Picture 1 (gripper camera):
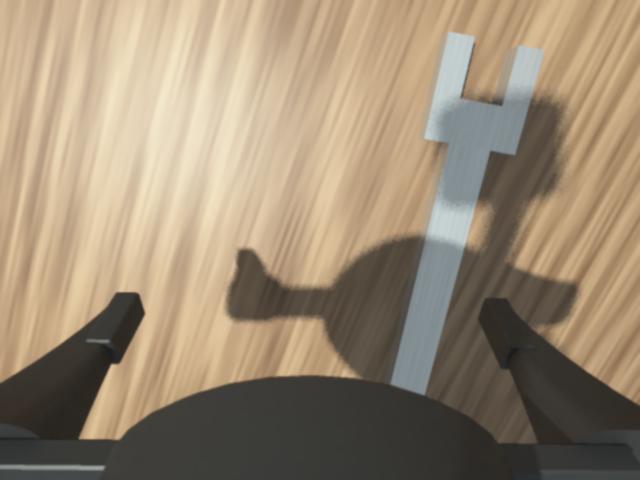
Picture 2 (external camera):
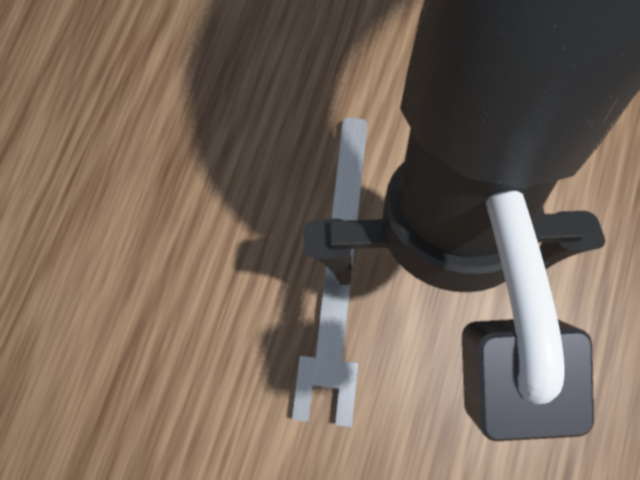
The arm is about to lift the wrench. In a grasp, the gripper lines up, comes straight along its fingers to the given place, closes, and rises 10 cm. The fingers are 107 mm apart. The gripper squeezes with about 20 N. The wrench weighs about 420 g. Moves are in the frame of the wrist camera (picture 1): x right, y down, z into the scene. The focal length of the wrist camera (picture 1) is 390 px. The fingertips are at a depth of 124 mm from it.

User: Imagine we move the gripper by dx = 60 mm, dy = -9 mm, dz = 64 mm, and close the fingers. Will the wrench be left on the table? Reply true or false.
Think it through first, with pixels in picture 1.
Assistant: Open fingertips: [328, 263] and [549, 267]
Their height above the table: 8 mm
Way in: clear.
The fingers overlap it by 5 mm from their tips.
Width at the pads: 19 mm
Once gripped, the pads press on it about 10° from head-on.
Weight: about 420 g
Center of mass: [434, 269]
The pads can hold that.
Answer: false

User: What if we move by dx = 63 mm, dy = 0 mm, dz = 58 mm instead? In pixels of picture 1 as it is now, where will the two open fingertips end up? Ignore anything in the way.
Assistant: [334, 282] and [562, 286]

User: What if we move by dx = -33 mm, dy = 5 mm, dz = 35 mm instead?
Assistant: [99, 302] and [363, 306]

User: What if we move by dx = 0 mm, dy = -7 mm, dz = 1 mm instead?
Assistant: [144, 279] and [479, 284]

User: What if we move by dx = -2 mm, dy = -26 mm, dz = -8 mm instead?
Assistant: [125, 220] and [485, 227]

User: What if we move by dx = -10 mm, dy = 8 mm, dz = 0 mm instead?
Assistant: [111, 327] and [448, 332]

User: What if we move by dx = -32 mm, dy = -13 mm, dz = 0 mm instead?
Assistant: [42, 263] and [380, 268]
